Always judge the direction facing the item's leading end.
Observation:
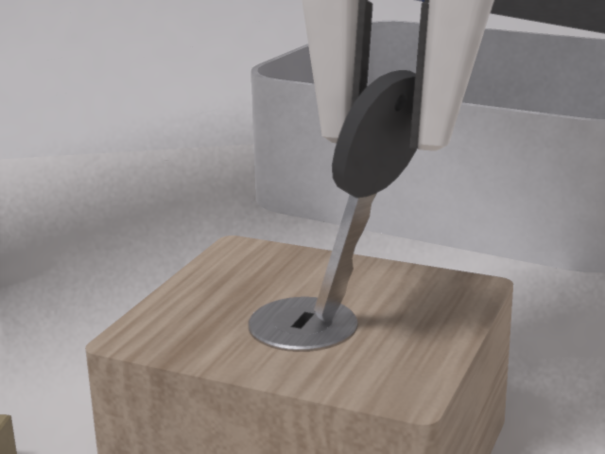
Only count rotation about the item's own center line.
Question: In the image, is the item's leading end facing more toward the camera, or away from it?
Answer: away
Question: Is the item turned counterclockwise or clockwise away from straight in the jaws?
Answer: counterclockwise
